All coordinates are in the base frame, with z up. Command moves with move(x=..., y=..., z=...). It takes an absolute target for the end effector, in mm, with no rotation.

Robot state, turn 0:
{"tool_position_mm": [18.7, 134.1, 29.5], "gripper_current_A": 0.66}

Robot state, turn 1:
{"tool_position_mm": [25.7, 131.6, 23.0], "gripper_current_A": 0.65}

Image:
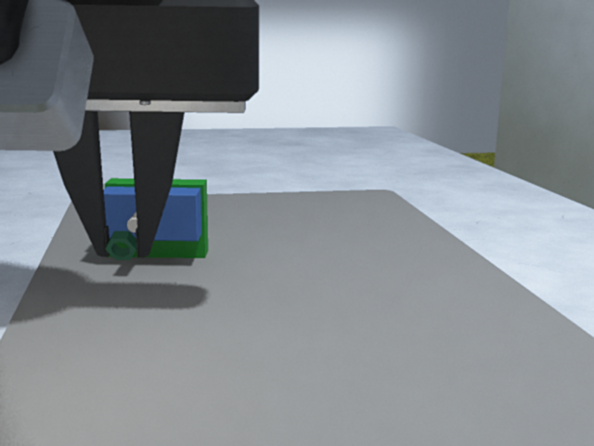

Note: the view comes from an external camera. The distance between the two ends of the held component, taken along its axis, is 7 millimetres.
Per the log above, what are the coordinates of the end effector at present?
[25.7, 131.6, 23.0]

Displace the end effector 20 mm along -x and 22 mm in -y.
move(x=5.7, y=109.6, z=23.0)

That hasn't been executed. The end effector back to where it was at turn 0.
move(x=18.7, y=134.1, z=29.5)
